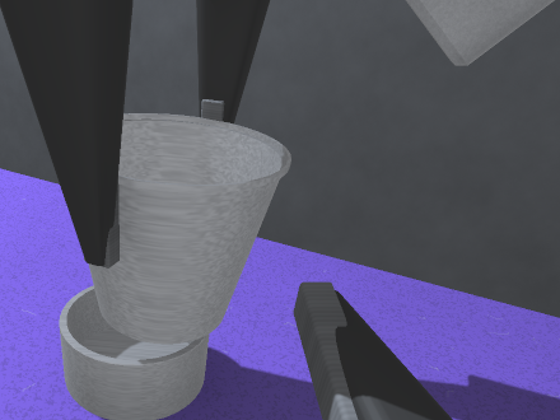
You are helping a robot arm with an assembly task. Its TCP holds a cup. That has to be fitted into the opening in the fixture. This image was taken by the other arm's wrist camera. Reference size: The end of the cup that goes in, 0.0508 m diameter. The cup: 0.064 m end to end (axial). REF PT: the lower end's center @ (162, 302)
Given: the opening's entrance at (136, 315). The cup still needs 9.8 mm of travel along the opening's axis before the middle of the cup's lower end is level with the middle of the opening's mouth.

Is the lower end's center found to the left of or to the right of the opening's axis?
right
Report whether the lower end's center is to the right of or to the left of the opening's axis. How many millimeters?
right, 10.8 mm
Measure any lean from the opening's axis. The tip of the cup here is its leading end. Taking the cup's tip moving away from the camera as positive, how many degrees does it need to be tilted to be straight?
-3°
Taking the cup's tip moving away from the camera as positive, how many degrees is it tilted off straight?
3°
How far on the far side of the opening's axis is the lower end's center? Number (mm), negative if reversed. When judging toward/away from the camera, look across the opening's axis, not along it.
-4.7
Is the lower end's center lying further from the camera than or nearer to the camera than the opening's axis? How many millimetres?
nearer, 4.7 mm
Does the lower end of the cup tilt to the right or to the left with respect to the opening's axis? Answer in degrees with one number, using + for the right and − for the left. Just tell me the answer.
-1
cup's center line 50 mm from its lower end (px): (171, 184)
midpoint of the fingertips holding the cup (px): (165, 216)
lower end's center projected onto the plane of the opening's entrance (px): (161, 322)
